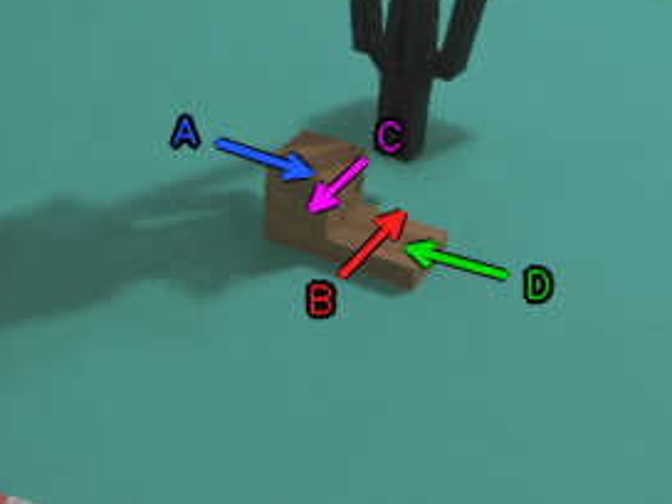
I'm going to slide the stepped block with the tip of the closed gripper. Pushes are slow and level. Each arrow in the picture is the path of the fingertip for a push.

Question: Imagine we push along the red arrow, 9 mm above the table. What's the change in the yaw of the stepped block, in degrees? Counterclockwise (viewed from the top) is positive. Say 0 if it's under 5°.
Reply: 59
